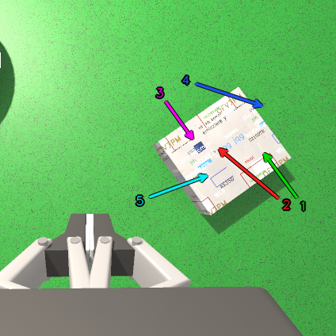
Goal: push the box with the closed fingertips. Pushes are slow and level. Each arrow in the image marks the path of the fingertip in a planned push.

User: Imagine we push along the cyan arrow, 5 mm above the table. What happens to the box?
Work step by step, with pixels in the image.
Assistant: The push goes from (150, 196) to (206, 176).
In the image, it goes mostly right.
The center of mass is at (219, 151). Projected to the push's height, it's at (215, 153).
The push's line passes below the center of mass.
Pushing right, below the center of mass, turns it counterclockwise.
Answer: It slides, and turns counterclockwise by about 20° (seen from above).
